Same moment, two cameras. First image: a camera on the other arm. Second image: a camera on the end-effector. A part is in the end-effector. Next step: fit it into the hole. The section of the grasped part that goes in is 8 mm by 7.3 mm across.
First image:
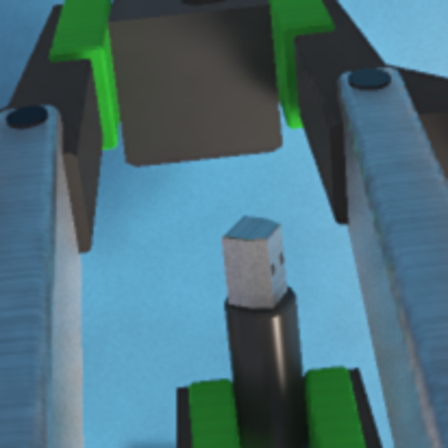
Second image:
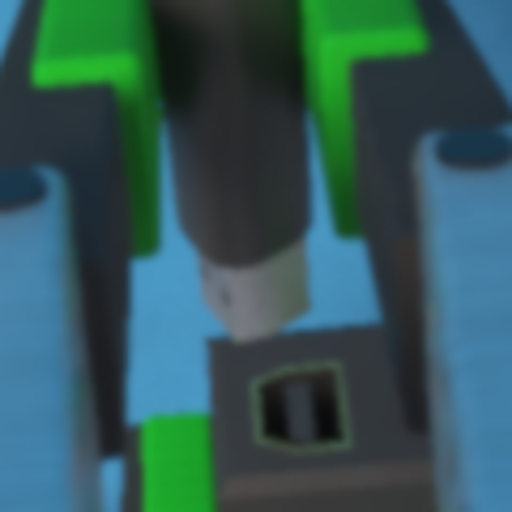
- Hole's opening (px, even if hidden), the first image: (221, 141)
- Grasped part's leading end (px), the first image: (252, 227)
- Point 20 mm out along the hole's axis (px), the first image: (233, 260)
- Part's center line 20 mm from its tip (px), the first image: (264, 340)
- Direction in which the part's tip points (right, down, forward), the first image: [-0.11, -0.97, -0.22]
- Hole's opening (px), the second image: (299, 408)
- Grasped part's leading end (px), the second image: (252, 303)
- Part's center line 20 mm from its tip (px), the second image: (239, 158)
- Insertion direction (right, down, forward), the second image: [0.08, 0.72, 0.69]
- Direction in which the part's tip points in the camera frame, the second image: [0.08, 0.72, 0.69]
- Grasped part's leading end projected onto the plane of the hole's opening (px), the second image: (261, 399)
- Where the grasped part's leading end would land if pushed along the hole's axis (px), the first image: (243, 135)
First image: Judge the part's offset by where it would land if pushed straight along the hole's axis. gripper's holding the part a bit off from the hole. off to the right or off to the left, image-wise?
to the right
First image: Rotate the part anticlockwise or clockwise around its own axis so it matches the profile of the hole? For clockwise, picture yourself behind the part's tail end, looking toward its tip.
Clockwise
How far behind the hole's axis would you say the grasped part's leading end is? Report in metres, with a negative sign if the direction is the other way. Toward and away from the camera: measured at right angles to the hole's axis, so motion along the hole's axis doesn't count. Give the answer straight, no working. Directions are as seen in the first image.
0.0014
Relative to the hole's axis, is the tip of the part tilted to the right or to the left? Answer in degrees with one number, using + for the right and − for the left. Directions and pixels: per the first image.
0
